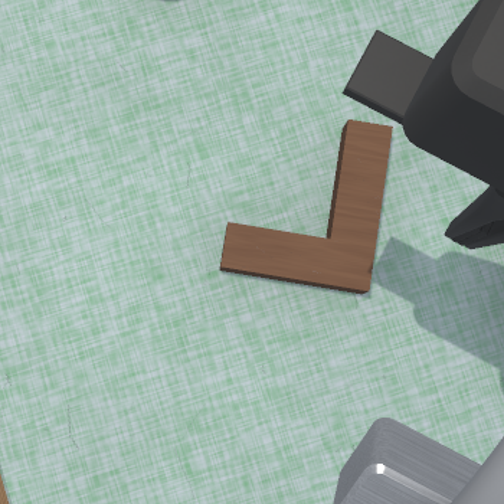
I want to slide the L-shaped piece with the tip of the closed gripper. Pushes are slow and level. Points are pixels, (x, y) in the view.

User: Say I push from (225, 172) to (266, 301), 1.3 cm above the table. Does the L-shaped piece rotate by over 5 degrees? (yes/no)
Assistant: yes
